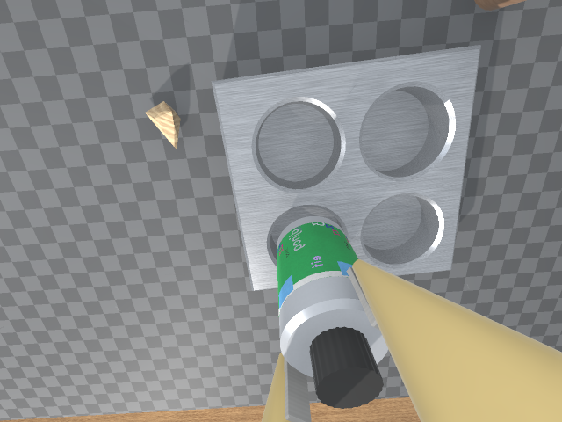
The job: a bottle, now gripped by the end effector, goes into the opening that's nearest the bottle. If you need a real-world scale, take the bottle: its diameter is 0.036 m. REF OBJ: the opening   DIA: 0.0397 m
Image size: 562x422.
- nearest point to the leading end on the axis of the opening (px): [308, 244]
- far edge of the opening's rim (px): [315, 274]
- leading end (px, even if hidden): [311, 245]

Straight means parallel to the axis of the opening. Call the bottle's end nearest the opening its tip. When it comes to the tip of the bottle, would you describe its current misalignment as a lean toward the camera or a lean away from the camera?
Toward

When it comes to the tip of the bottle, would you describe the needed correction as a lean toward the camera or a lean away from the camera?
Away
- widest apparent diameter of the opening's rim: 76 px
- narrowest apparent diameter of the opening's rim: 67 px
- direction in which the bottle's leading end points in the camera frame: [-0.04, -0.42, 0.91]
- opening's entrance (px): [307, 243]

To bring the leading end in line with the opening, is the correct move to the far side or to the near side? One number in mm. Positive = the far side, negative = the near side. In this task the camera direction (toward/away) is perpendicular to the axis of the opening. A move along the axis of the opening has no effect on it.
-1
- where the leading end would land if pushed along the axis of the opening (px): [310, 244]
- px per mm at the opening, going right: 1.9
